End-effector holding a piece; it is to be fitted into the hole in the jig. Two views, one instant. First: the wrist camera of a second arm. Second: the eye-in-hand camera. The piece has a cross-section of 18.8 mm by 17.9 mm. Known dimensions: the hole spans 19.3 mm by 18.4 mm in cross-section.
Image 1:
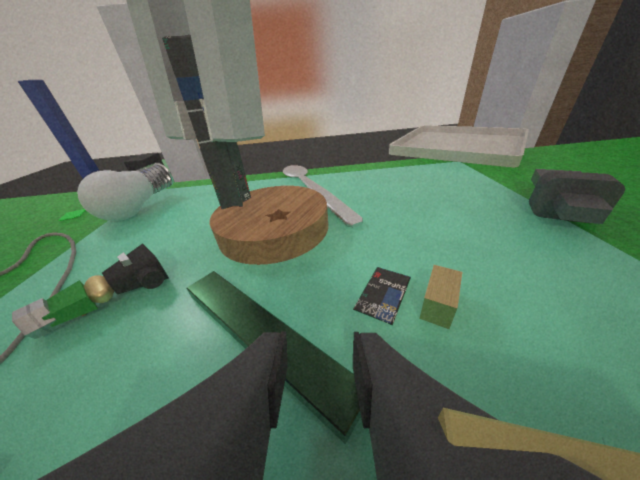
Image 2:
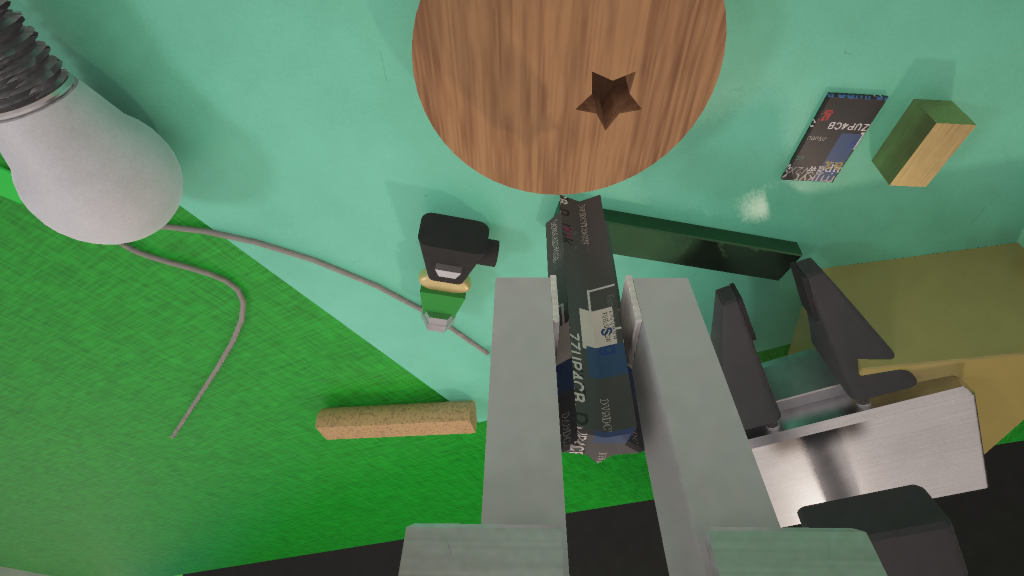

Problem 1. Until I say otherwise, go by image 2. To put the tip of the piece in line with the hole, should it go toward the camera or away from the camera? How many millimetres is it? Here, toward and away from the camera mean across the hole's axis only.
Toward, 23 mm

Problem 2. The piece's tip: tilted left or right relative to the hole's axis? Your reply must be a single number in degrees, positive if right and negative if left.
-0.4

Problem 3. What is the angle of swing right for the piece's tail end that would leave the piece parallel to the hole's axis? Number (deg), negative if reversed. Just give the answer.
-0.4

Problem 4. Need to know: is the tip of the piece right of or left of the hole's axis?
Left

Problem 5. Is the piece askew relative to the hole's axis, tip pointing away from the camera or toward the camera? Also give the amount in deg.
Away, 0.2 degrees
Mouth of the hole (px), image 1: [278, 215]
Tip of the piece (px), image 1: [234, 202]
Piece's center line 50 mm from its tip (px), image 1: [204, 102]
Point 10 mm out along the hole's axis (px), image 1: [275, 202]
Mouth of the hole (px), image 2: [610, 99]
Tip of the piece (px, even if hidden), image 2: [577, 214]
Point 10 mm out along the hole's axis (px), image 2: [613, 118]
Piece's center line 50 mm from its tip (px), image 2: [592, 355]
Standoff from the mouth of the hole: 20 mm
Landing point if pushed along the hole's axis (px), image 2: [573, 172]
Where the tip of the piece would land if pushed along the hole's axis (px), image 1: [243, 232]
